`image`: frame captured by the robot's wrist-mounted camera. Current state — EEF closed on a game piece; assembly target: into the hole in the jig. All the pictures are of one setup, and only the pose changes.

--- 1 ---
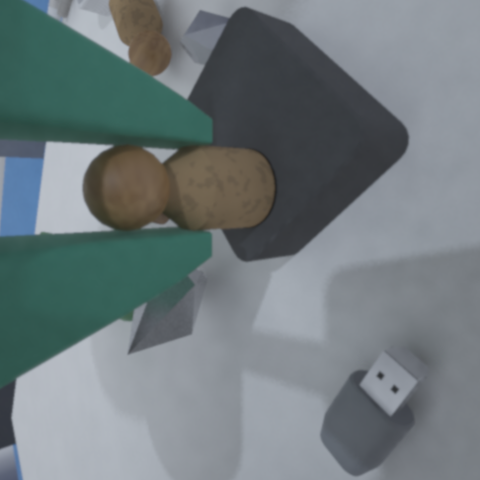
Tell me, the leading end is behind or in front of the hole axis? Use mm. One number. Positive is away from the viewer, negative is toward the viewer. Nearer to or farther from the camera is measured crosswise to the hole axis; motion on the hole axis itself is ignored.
0.0
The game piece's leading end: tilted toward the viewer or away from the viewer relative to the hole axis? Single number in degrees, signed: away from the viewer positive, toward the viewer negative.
0
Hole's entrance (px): [246, 188]

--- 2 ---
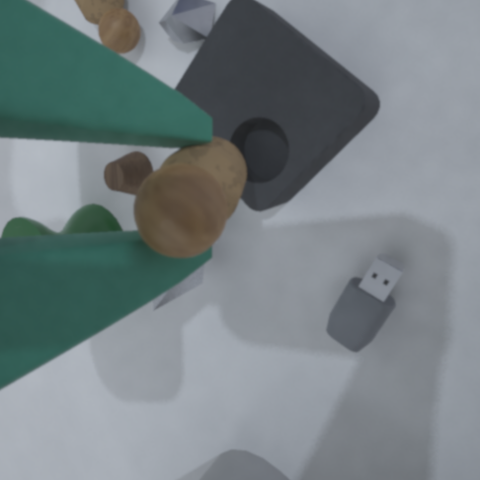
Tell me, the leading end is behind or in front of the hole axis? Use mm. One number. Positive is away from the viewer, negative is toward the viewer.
4.7
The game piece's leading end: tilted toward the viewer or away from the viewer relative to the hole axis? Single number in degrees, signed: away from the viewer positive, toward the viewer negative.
23
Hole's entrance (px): [257, 150]

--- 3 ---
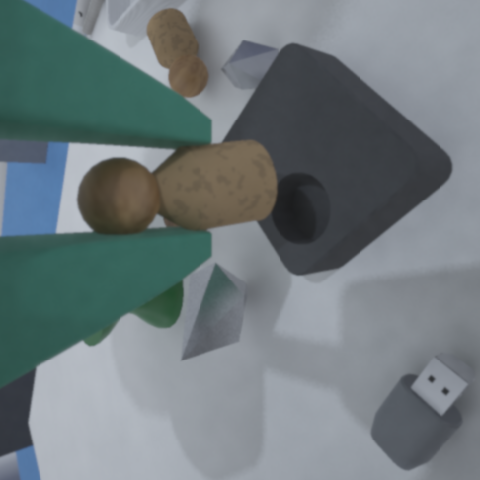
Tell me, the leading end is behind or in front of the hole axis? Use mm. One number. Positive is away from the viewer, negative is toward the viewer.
-2.7
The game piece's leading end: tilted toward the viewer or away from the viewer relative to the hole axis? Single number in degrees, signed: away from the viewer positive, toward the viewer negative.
-13
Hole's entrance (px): [298, 208]

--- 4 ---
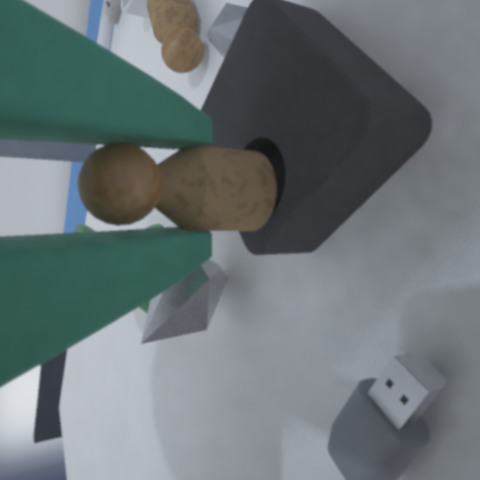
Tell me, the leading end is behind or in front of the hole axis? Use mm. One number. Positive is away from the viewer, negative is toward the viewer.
1.0
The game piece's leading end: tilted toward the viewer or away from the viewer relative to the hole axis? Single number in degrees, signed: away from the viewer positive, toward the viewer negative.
0
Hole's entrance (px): [257, 178]

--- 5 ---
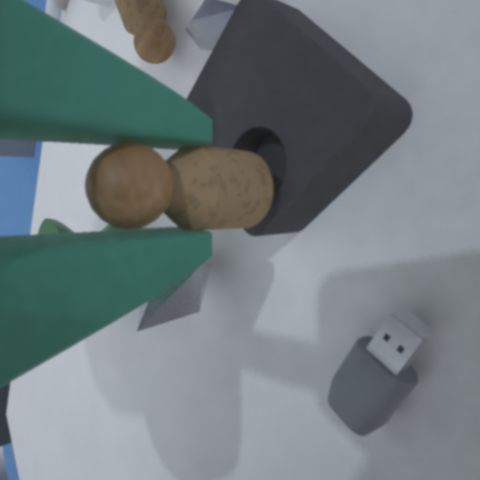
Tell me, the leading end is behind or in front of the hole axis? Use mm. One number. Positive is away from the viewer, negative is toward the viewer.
-0.5
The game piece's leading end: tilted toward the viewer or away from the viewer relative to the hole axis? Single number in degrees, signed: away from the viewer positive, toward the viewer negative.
2
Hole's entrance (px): [255, 165]

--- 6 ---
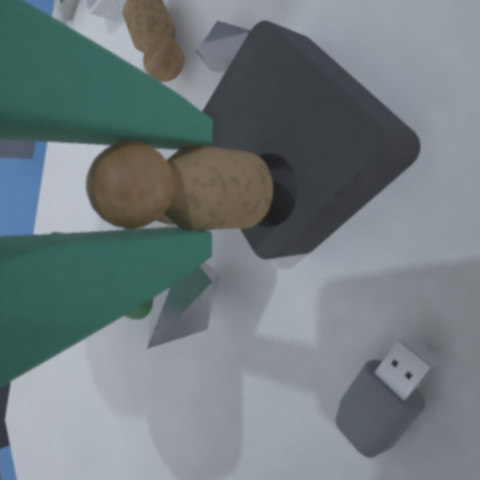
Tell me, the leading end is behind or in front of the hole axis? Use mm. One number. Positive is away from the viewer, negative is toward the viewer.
0.0
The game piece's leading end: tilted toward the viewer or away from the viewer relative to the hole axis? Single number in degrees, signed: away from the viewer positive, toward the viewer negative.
3
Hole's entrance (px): [266, 190]

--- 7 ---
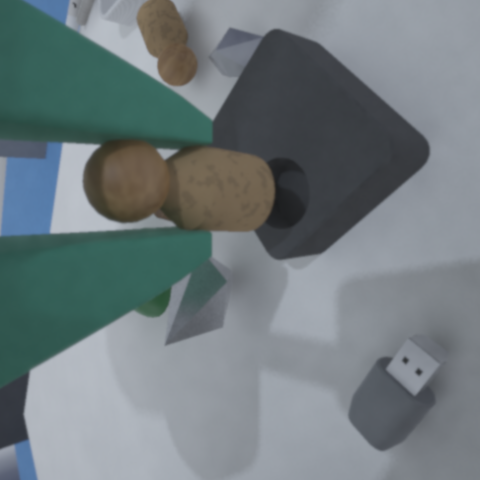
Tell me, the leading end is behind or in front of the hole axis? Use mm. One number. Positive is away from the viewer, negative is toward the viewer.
-2.4
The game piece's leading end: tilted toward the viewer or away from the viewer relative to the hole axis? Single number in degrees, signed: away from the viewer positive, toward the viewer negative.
0
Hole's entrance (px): [279, 193]

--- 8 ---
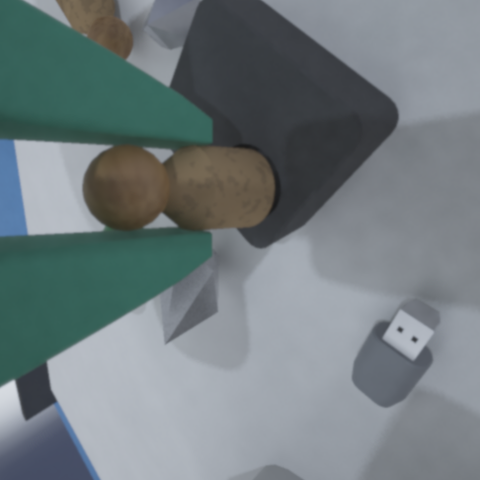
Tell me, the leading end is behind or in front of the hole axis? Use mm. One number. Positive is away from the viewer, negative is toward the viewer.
-1.1
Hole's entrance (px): [248, 181]
